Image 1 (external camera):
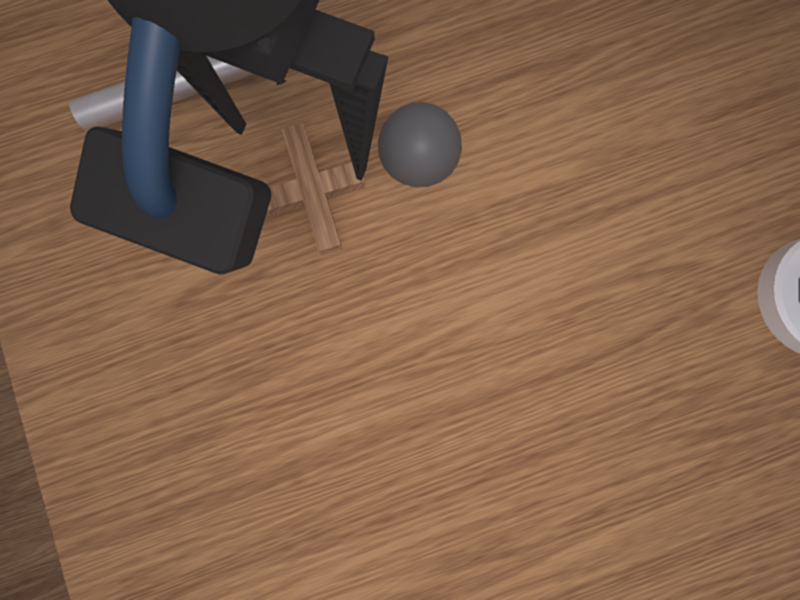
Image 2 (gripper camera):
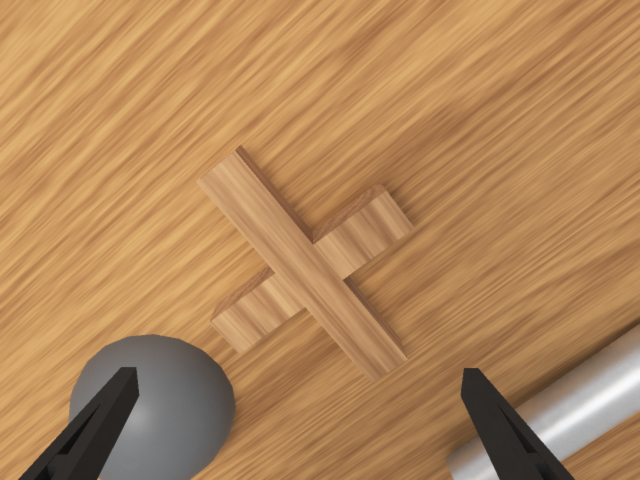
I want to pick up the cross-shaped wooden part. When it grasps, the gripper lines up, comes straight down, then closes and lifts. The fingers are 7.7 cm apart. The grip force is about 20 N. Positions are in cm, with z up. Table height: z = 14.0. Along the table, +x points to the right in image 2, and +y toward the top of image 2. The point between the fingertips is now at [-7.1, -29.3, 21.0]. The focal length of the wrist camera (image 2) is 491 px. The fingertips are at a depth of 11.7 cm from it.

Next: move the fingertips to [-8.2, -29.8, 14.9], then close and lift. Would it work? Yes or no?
Yes

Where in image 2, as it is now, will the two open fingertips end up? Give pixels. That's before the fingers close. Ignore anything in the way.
[162, 292] and [378, 294]

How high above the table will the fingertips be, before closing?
0.9 cm

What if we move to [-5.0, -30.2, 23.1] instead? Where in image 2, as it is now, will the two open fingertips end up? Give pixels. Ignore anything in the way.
[212, 477] and [586, 475]

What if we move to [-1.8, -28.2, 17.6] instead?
[352, 276] and [606, 279]
